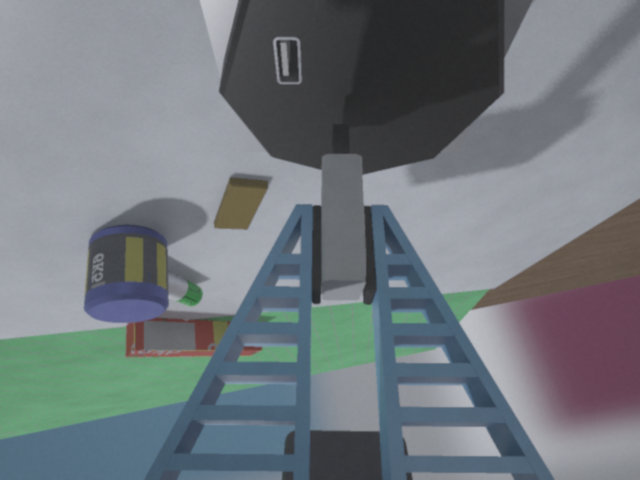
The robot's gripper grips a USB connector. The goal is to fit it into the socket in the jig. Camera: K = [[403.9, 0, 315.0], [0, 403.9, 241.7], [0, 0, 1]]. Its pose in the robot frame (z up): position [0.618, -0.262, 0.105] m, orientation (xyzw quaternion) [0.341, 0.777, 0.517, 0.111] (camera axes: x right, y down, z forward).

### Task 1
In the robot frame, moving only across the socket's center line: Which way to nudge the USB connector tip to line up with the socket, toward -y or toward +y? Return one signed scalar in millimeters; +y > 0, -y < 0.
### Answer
-24
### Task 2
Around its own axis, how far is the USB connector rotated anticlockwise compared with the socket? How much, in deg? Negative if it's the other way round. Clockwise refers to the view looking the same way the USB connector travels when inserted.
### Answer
0
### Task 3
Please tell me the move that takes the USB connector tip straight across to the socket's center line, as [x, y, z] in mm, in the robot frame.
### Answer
[-2.8, -24.1, -2.6]
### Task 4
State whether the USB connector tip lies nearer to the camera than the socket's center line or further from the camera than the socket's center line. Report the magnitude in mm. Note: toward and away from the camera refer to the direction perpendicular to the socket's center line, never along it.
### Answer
further, 20 mm
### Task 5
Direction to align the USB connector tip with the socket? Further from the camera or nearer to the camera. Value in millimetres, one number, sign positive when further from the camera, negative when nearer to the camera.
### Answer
-20
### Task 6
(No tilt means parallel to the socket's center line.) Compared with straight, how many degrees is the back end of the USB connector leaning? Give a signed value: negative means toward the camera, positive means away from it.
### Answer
+3°
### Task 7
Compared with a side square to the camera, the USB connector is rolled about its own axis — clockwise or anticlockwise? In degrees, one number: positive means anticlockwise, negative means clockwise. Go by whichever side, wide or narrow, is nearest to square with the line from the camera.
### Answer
-4
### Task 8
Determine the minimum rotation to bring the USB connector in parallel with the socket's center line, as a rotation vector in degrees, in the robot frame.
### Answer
[2, -2, -1]
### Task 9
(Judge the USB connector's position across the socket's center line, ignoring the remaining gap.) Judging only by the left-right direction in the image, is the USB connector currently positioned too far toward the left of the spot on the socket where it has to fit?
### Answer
No
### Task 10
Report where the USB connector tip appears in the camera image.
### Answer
[339, 137]
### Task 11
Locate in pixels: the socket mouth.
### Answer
[288, 62]
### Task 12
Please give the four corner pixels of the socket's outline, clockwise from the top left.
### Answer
[275, 39], [297, 39], [299, 82], [279, 82]
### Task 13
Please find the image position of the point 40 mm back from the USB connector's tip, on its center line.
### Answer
[341, 267]
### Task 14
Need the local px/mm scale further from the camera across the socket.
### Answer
3.3
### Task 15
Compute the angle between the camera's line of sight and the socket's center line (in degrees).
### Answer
40 degrees
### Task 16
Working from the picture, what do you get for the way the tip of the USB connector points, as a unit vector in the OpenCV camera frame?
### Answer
[0.01, -0.92, 0.39]
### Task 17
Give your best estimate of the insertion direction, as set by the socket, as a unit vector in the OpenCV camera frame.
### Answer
[0.01, -0.89, 0.45]
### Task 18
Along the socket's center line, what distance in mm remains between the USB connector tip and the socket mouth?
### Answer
7 mm
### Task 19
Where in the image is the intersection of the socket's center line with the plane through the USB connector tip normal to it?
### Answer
[287, 81]
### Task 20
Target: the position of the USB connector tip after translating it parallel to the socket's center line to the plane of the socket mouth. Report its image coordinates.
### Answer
[339, 119]
